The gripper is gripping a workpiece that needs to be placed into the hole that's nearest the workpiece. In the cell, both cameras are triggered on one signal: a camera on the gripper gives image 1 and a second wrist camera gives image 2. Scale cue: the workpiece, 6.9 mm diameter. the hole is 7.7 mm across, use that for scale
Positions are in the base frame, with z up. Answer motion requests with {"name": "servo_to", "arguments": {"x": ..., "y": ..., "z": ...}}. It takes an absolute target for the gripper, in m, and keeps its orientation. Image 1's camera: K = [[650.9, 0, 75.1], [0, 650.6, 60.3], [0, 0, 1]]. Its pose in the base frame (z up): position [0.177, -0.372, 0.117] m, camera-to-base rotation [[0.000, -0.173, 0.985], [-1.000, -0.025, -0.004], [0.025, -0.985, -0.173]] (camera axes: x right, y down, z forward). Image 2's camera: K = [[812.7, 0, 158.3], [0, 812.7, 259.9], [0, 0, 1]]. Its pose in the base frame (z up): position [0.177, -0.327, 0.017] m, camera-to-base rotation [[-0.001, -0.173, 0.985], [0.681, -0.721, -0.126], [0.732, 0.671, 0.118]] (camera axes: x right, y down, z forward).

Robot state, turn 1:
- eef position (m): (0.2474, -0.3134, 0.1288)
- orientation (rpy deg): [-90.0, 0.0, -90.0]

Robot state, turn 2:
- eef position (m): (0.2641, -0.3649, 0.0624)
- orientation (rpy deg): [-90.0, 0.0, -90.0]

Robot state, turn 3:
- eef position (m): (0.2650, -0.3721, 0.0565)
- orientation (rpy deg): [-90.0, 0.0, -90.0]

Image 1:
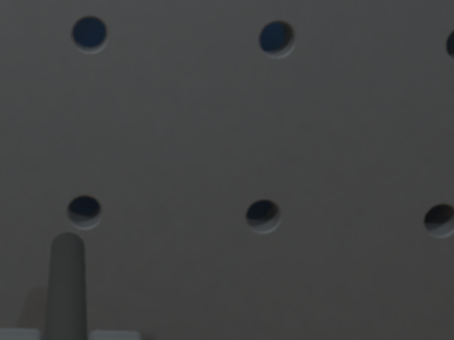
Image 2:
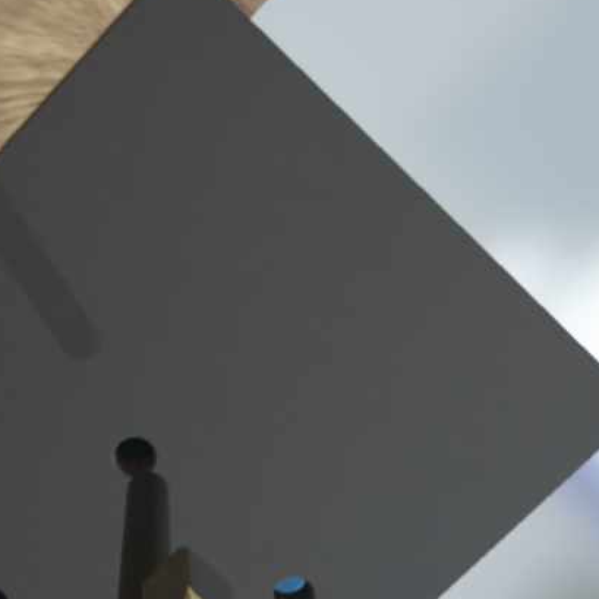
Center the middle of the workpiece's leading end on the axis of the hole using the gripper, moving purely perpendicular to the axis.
{"name": "servo_to", "arguments": {"x": 0.2650, "y": -0.3758, "z": 0.0561}}
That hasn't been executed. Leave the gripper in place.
{"name": "servo_to", "arguments": {"x": 0.2650, "y": -0.3721, "z": 0.0565}}
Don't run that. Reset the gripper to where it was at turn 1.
{"name": "servo_to", "arguments": {"x": 0.2474, "y": -0.3134, "z": 0.1288}}
